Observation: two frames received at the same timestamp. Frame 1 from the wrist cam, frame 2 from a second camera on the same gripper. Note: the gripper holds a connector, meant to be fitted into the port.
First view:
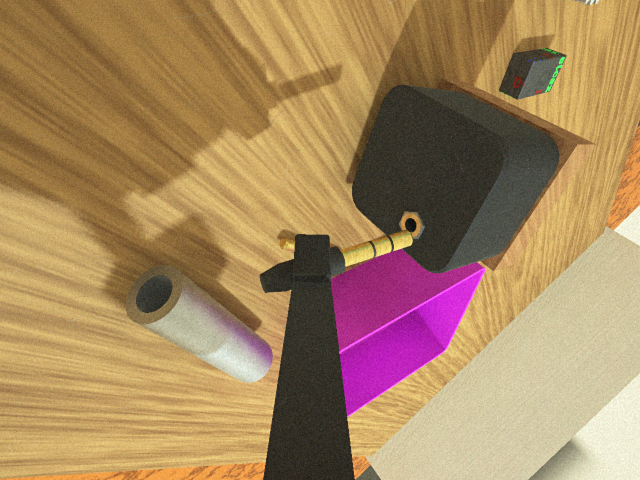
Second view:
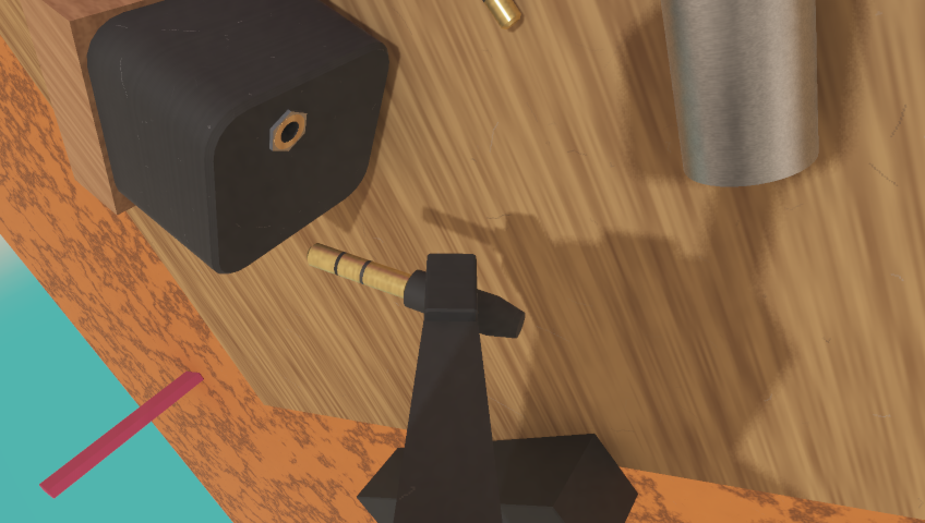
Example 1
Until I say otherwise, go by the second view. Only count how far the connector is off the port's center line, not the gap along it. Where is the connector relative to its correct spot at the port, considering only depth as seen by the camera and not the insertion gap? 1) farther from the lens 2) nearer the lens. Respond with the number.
2
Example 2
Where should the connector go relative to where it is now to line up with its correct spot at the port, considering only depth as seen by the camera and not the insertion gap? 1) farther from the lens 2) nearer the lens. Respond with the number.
1
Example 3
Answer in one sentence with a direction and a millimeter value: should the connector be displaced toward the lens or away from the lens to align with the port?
It should be displaced 1.6 mm away from the lens.
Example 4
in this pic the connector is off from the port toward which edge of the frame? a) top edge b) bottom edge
b
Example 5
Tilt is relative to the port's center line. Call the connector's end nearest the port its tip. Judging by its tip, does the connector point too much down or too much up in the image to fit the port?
down
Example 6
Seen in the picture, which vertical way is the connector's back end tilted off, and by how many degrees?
Up, 17.5°
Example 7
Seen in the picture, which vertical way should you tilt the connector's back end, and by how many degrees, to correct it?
Down, 17.5°
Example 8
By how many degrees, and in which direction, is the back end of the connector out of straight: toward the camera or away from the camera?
8.1°, toward the camera
